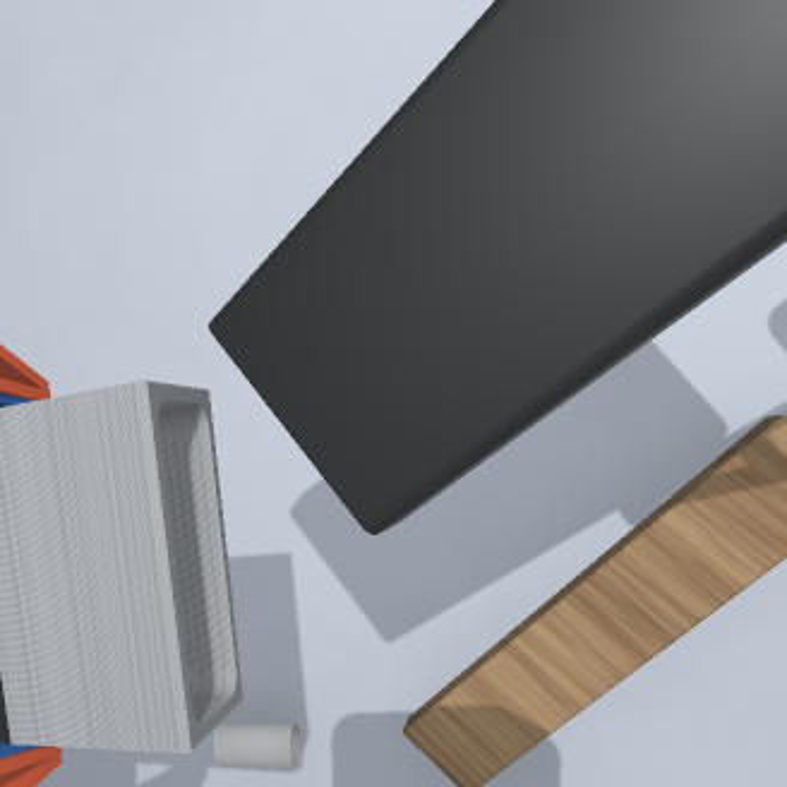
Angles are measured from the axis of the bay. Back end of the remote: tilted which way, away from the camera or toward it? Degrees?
Toward the camera, 13°

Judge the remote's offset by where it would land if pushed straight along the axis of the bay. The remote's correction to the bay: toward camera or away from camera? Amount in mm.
Toward camera, 21 mm.

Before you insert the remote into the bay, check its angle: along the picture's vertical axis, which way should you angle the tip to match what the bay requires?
Up

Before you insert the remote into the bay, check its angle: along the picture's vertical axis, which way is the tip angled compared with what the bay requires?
Down

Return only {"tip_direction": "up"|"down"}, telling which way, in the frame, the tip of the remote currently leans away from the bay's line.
{"tip_direction": "down"}

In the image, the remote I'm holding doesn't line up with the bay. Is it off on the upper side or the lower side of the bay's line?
upper

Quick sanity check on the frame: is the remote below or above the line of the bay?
Above

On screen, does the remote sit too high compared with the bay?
Yes
